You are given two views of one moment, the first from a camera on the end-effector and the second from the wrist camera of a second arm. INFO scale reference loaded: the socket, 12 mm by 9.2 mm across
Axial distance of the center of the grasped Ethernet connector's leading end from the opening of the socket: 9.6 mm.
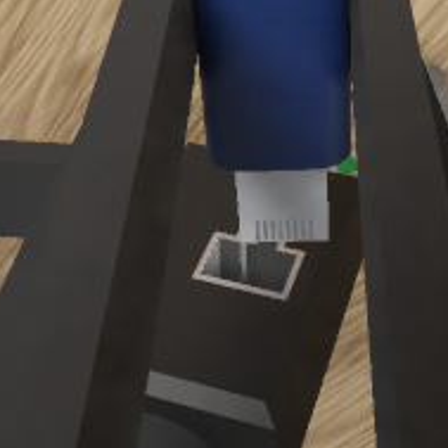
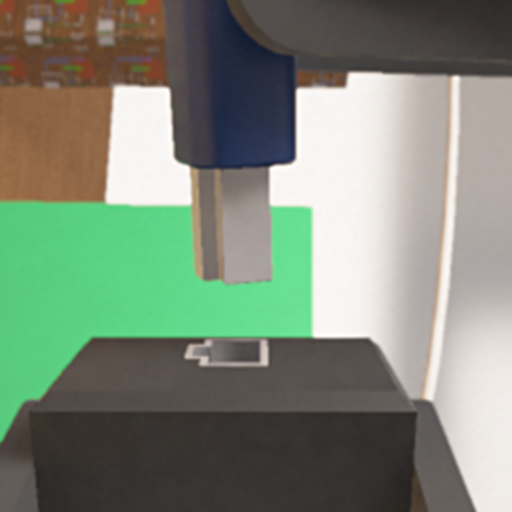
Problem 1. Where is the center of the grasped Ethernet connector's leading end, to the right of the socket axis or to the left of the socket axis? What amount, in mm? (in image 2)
Right, 0.4 mm
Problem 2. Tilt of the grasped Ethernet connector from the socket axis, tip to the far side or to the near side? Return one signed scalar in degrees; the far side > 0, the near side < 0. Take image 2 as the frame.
+2.2
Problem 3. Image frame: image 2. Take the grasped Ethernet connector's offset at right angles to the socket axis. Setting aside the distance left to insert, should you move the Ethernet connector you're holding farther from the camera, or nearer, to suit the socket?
Nearer
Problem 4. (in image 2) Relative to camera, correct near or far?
Near
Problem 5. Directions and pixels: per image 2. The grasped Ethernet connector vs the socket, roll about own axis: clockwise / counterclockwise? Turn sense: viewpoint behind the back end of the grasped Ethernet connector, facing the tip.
Counterclockwise
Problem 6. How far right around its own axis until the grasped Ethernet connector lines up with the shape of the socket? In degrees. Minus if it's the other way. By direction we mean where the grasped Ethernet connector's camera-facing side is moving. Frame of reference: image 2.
-17.2
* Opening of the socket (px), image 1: [249, 264]
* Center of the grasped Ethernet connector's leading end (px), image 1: [285, 224]
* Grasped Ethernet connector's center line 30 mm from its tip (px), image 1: [274, 38]
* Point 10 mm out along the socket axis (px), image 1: [247, 212]
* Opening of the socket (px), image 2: [235, 351]
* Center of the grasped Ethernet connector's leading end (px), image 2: [237, 275]
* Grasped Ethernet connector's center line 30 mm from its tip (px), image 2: [228, 40]
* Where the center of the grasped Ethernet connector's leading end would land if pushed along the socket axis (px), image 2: [237, 342]
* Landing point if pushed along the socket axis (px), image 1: [286, 274]
